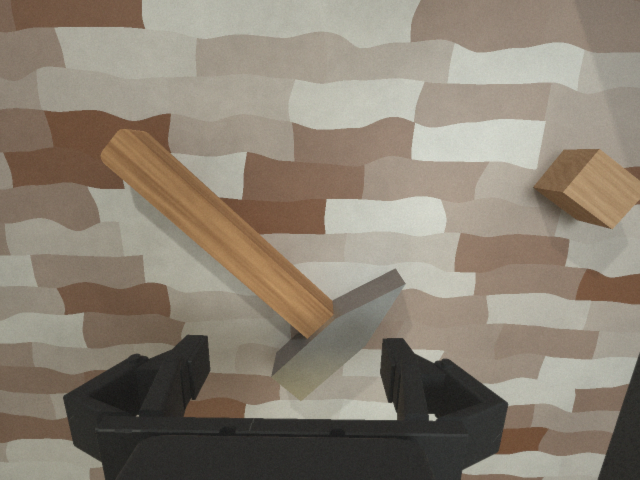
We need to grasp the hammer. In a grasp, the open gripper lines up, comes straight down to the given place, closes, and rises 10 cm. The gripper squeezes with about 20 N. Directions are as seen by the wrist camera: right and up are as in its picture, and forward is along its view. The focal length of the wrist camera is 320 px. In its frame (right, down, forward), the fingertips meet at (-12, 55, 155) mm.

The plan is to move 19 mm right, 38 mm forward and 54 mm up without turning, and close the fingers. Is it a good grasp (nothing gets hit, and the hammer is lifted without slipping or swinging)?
No.

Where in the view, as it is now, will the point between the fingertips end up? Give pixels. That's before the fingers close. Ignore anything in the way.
(331, 241)

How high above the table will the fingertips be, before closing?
16 mm

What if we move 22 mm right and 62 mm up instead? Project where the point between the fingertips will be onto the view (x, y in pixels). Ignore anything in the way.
(341, 226)

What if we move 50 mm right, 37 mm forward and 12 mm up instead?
(382, 312)
